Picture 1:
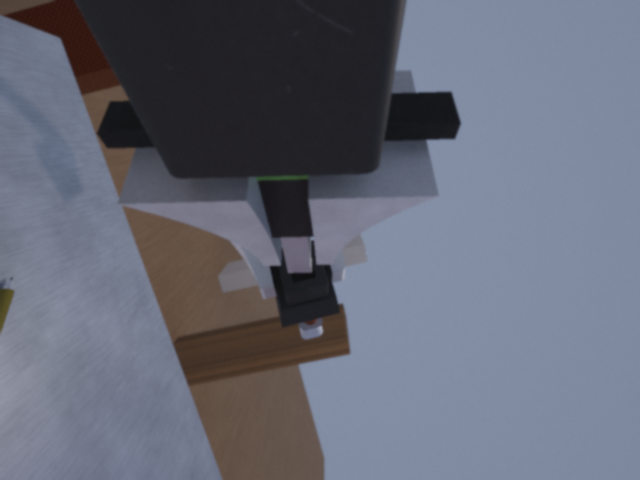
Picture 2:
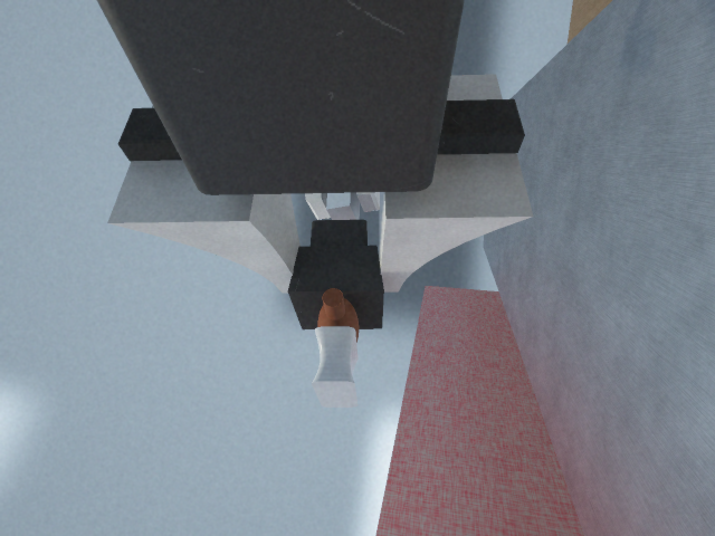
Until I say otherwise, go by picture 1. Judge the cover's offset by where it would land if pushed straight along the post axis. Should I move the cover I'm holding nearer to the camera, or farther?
I should move it nearer.
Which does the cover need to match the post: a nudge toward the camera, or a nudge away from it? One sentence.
It needs a nudge toward the camera.
